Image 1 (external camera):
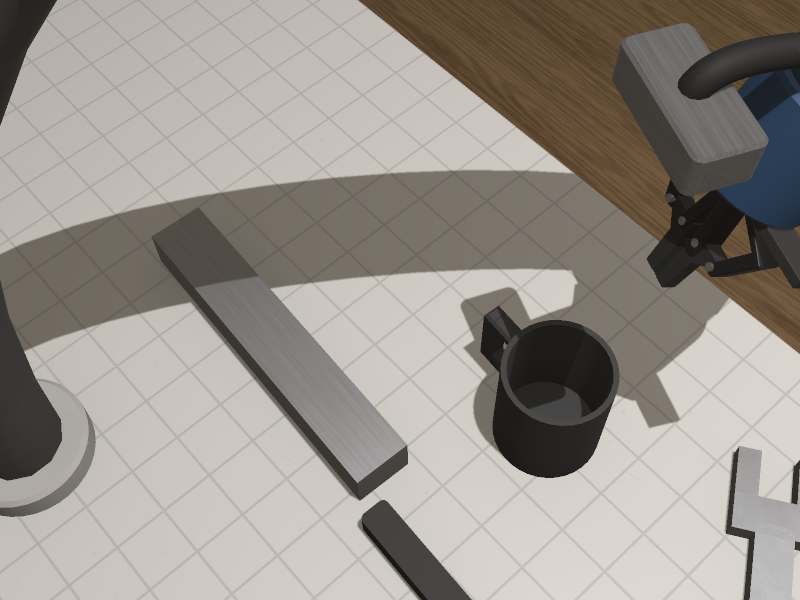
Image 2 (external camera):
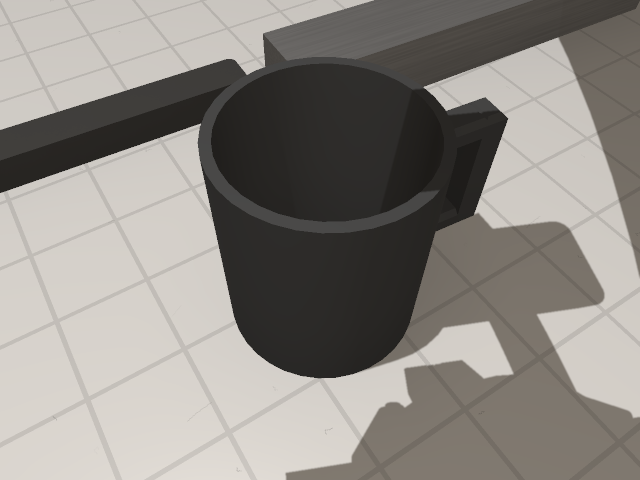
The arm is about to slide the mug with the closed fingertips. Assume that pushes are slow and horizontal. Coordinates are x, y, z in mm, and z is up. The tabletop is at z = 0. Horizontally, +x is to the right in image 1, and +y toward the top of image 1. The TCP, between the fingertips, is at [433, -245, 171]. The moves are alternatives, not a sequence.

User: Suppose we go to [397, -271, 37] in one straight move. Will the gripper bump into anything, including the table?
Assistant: Yes

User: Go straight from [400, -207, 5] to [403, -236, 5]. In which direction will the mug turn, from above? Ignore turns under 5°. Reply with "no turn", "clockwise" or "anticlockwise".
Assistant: clockwise

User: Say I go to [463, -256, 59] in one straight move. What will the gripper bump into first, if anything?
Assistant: Nothing
